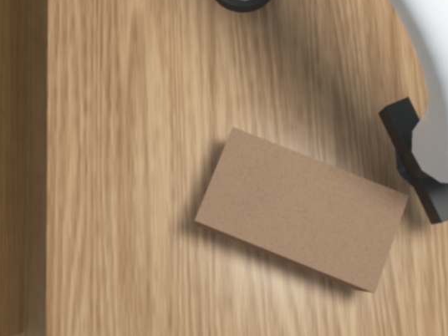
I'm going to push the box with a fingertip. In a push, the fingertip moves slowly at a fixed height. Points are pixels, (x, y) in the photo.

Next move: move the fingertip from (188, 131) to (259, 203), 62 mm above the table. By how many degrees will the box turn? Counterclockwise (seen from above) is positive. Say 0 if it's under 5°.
12
